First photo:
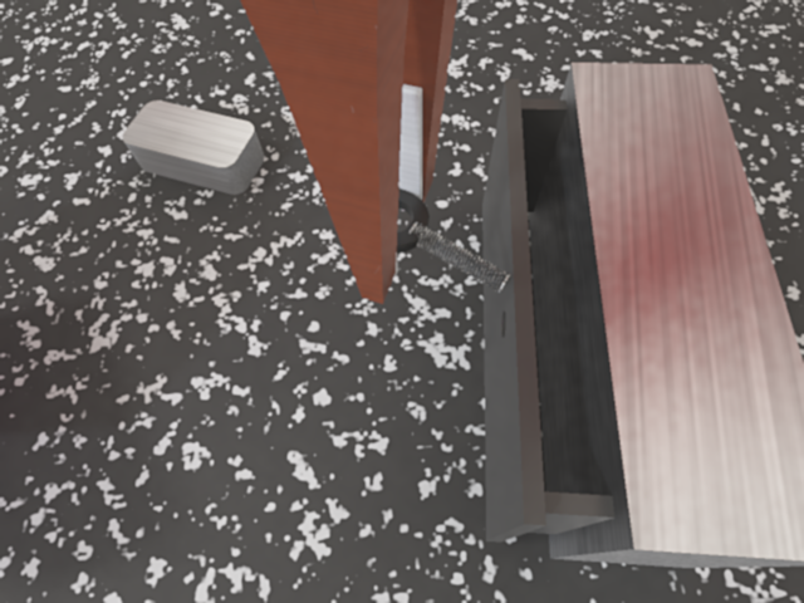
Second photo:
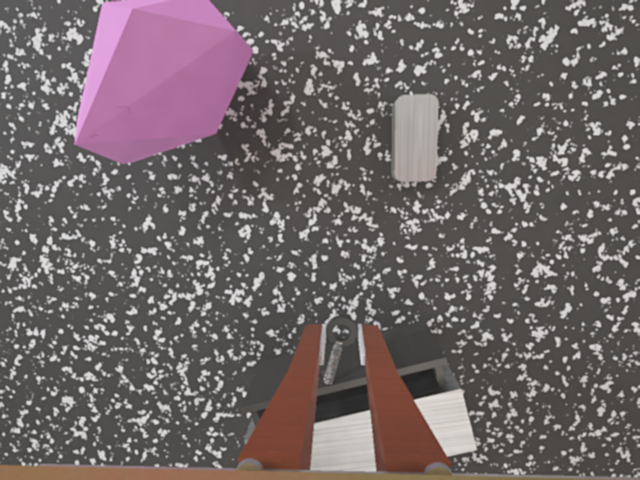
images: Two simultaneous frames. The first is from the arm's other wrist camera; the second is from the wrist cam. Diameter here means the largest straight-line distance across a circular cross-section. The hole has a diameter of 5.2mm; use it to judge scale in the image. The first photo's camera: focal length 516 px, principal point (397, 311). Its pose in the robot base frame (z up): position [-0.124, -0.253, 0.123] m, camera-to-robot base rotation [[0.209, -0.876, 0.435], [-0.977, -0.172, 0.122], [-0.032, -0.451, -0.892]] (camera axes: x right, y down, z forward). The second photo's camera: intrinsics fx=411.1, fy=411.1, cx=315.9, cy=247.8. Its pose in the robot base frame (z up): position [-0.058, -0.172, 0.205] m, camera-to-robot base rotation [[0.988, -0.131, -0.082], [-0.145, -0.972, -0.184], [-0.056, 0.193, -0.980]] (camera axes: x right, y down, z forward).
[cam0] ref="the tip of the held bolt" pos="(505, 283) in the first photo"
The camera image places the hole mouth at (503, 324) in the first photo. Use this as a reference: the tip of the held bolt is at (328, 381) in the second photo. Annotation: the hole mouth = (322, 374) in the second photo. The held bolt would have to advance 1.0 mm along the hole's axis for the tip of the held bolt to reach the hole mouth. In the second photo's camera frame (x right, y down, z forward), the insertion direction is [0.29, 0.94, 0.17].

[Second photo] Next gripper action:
Tilt the held bolt's rear end 28.8 deg left and 10.0 deg to the far side, pivoting on its tip. Shift the held bolt 1.4 mm left and 10.2 mm to the far side. Then push it straight in.
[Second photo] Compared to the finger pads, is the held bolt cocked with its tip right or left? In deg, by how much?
left, 14.7 deg
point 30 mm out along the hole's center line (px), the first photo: (348, 317)
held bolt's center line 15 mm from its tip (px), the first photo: (434, 243)
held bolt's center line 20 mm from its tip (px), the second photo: (339, 340)
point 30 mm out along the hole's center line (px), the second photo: (303, 313)
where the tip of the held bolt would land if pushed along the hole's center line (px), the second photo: (328, 383)
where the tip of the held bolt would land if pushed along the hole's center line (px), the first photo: (511, 284)
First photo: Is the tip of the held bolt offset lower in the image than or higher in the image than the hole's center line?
higher
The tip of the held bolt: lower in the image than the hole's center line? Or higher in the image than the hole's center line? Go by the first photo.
higher
